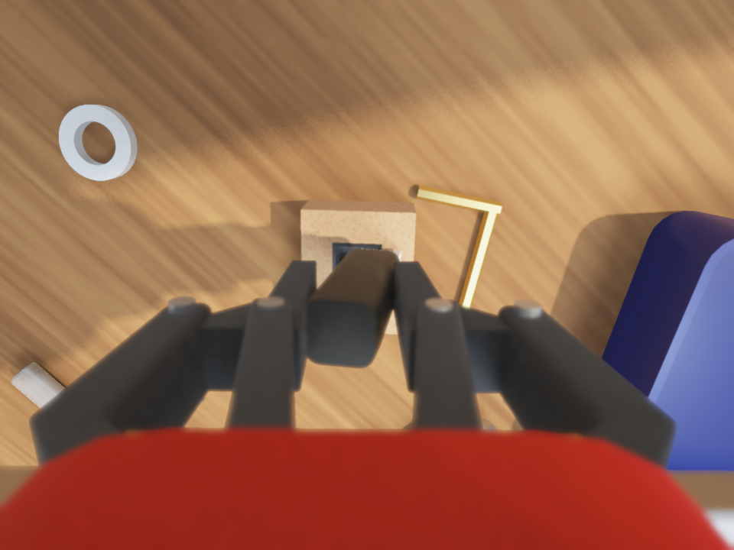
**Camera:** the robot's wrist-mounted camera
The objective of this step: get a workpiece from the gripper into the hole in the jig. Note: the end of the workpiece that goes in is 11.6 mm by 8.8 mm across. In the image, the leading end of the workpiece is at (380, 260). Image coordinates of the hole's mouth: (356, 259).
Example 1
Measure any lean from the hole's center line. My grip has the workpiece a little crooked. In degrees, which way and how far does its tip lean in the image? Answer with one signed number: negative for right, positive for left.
-7°

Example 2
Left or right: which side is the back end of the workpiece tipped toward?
Left

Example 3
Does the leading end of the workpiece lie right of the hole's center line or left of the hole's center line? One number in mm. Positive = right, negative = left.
7

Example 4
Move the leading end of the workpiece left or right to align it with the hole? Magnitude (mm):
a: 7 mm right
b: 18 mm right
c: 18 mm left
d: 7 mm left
d

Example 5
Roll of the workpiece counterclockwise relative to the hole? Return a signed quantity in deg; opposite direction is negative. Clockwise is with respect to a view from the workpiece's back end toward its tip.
0

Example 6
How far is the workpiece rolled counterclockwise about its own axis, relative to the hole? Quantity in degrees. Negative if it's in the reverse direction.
0

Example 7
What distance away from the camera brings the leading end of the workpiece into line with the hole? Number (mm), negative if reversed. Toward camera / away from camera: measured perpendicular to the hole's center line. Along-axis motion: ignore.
1

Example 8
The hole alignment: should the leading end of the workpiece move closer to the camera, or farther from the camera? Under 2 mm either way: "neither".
neither

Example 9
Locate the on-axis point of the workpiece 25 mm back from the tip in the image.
(366, 286)

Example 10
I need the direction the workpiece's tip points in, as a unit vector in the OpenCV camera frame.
[0.18, -0.28, 0.94]

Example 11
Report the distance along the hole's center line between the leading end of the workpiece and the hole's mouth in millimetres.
2 mm

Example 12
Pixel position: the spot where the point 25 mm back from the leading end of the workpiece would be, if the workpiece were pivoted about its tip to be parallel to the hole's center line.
(378, 289)

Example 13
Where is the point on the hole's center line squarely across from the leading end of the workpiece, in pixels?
(356, 261)

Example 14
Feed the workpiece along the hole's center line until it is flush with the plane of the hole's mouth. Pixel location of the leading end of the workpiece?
(380, 258)
